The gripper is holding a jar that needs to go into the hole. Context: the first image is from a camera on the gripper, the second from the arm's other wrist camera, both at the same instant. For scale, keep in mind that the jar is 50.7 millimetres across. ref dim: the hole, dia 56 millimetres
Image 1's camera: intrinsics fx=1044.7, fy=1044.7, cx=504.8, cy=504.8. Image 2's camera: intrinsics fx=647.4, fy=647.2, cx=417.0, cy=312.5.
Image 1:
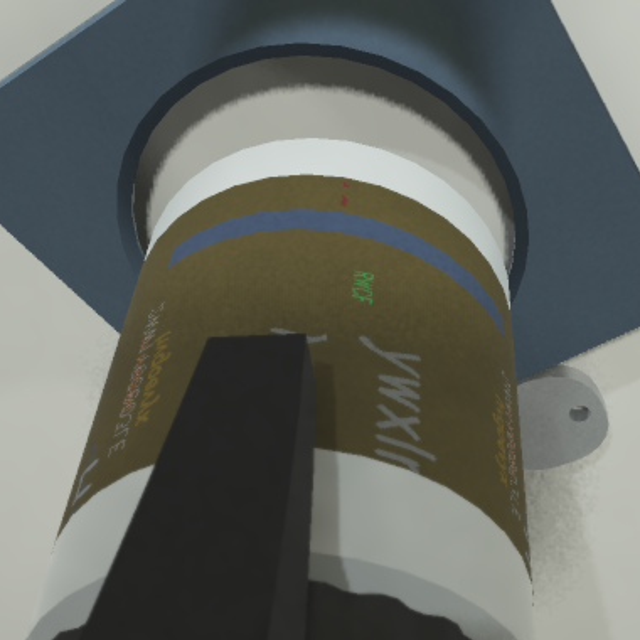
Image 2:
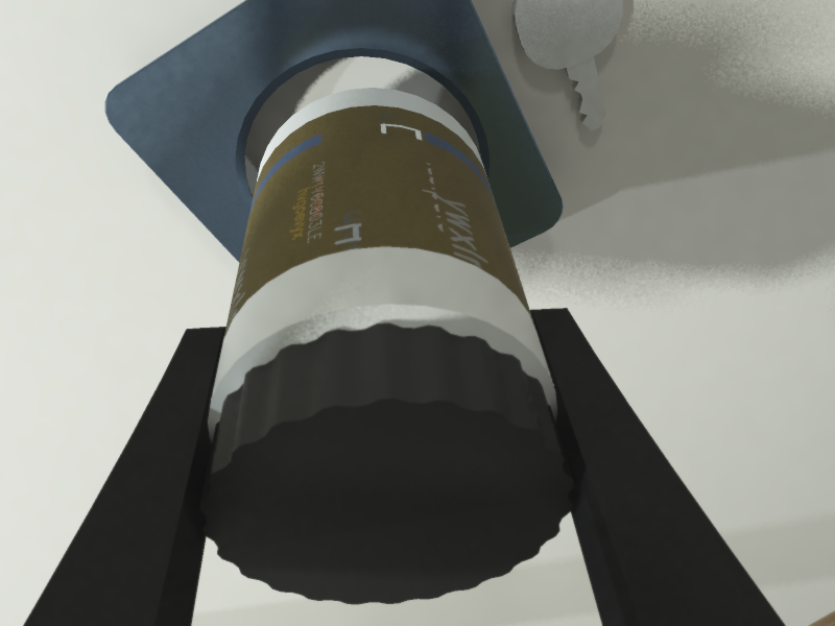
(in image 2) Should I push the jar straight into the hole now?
Yes. It's lined up and straight, so slide it straight in.
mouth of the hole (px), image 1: [327, 244]
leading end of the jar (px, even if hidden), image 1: [332, 295]
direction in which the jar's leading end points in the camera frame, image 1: [-0.04, -0.74, 0.67]
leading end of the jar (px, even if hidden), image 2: [373, 194]
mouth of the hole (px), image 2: [364, 176]
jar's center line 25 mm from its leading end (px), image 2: [376, 260]
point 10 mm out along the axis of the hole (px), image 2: [365, 198]
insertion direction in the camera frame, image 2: [-0.08, -0.66, 0.75]
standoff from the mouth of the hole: 10.2 mm
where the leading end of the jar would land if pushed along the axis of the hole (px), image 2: [371, 171]
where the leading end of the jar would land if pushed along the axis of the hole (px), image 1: [337, 253]
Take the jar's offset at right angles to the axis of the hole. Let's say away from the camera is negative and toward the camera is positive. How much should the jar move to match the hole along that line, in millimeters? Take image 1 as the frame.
+1.4 mm
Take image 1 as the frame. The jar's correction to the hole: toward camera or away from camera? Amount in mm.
Toward camera, 1.4 mm.
